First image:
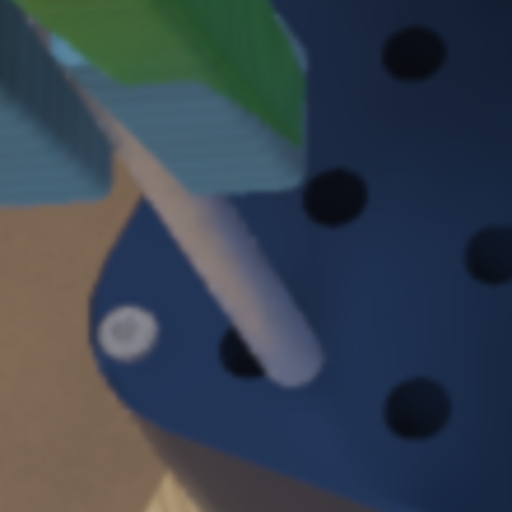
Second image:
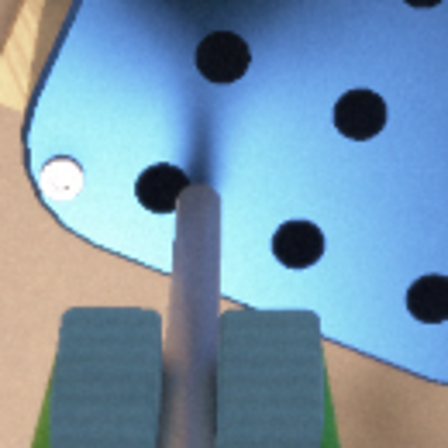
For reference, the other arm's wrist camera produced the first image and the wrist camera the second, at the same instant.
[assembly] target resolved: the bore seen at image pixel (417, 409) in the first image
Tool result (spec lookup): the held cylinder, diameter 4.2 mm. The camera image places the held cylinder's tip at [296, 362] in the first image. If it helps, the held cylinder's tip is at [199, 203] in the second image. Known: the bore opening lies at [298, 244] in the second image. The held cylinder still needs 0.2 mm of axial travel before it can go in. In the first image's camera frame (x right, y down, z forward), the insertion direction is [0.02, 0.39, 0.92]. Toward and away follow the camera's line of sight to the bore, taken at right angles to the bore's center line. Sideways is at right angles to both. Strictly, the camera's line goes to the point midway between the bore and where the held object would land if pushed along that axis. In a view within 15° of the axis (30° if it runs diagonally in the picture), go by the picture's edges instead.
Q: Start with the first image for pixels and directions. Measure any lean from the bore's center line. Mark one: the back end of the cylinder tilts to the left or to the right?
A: left
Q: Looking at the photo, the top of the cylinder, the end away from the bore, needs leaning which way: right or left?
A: right
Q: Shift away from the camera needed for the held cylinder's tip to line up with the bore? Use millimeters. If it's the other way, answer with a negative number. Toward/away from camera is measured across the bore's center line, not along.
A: -7.6
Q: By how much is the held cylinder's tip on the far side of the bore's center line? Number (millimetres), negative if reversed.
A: 7.6
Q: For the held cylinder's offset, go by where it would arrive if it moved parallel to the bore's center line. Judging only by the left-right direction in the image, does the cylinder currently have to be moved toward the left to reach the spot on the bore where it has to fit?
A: No
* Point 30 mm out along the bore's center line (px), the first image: [323, 207]
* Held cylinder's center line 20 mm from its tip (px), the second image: [194, 298]
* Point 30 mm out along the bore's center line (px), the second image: [324, 400]
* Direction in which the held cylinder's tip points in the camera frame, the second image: [0.02, -0.20, 0.98]
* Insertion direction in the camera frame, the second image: [-0.02, -0.20, 0.98]
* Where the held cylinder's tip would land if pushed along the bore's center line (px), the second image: [199, 202]
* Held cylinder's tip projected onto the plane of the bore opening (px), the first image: [296, 363]
